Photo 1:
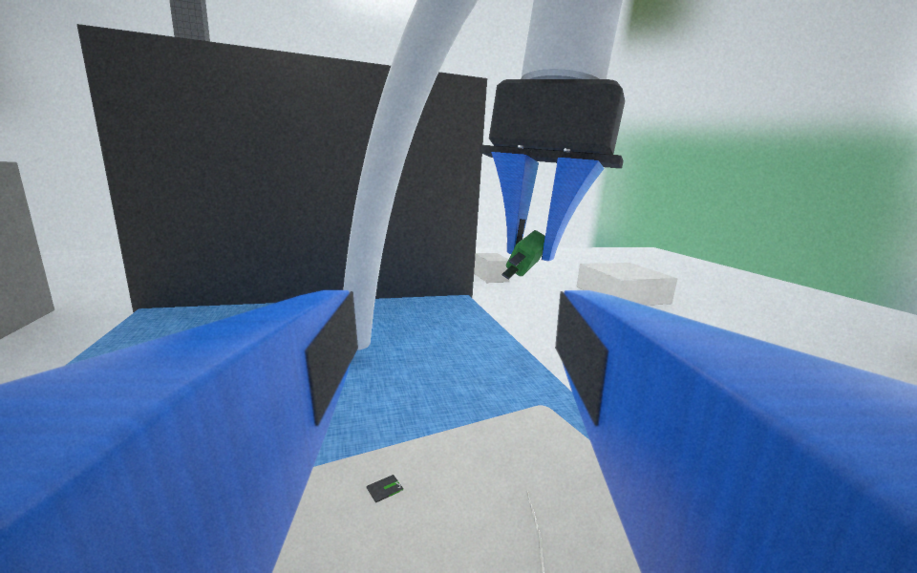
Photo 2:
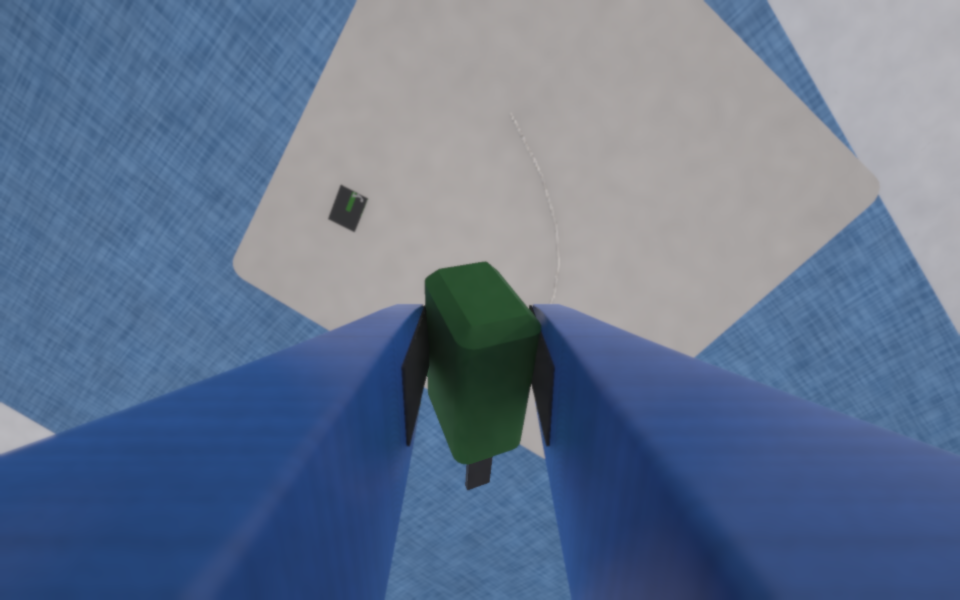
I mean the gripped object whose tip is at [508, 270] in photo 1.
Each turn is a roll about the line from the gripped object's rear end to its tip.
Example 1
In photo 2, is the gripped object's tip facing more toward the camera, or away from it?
away

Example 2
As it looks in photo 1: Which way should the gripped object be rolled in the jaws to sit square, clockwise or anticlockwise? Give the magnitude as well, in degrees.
anticlockwise, 22.1°

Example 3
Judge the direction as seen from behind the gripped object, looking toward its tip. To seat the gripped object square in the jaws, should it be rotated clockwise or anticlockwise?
clockwise
